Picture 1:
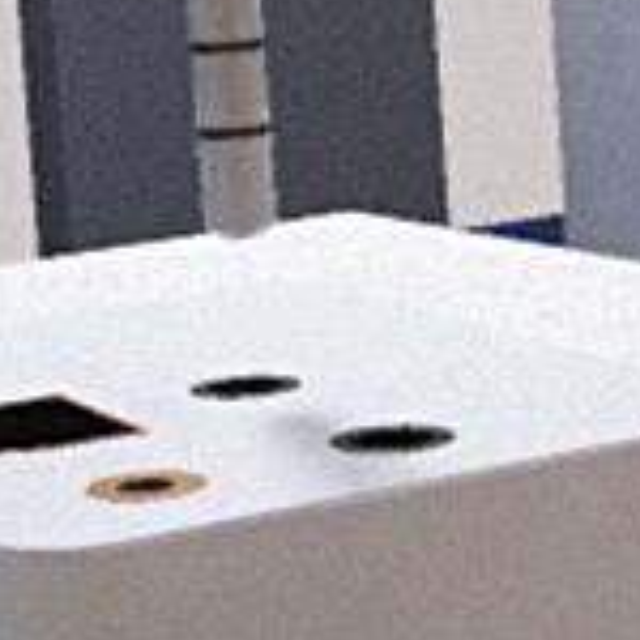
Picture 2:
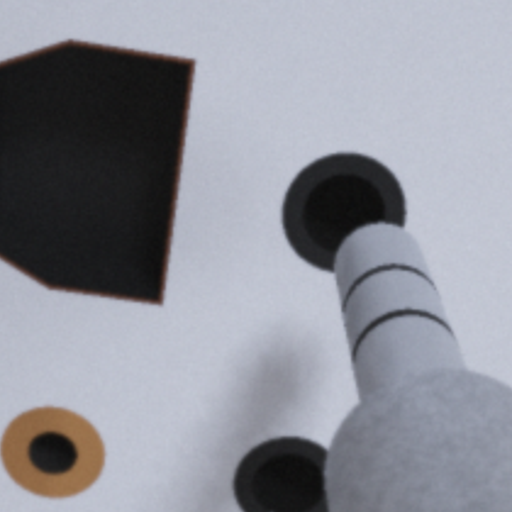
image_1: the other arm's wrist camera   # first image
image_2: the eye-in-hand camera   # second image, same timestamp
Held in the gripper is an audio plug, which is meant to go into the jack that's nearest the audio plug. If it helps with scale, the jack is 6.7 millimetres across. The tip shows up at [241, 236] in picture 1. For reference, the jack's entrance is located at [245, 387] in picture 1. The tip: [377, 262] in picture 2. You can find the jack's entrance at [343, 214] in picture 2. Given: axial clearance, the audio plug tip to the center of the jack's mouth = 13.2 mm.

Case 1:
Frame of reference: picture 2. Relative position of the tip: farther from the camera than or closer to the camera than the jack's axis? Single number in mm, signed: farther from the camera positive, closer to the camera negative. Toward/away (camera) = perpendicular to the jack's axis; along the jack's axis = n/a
0
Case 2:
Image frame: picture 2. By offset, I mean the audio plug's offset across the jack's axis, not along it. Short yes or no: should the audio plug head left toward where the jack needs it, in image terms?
Yes
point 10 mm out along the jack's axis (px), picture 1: [236, 275]
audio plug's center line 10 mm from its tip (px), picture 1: [233, 124]
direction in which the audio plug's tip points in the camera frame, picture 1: [0.08, 0.99, 0.06]
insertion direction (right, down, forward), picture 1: [0.08, 0.99, 0.07]
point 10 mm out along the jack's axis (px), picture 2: [353, 257]
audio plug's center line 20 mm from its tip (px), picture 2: [412, 384]
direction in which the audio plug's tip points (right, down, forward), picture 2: [-0.01, -0.49, 0.87]
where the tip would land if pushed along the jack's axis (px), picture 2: [361, 204]
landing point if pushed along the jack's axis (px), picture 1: [252, 383]
